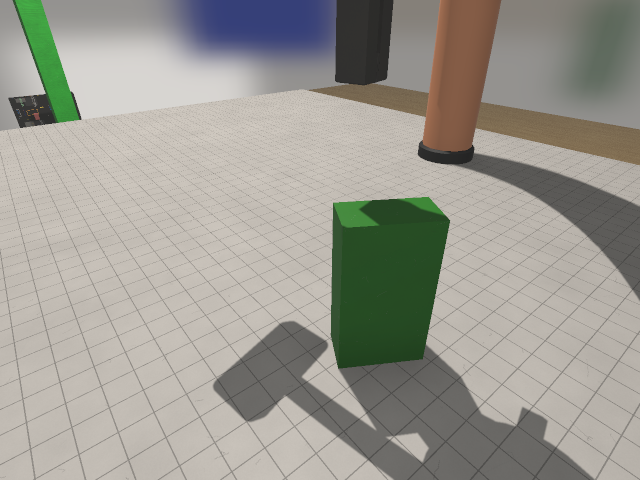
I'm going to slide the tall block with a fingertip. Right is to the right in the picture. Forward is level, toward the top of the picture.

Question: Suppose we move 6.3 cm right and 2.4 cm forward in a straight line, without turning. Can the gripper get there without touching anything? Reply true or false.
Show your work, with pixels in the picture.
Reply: Path of the gripper's tip: [361, 81] to [458, 75]
Height above the table: 17.6 cm to 17.6 cm
Nothing is in the way.
Answer: true
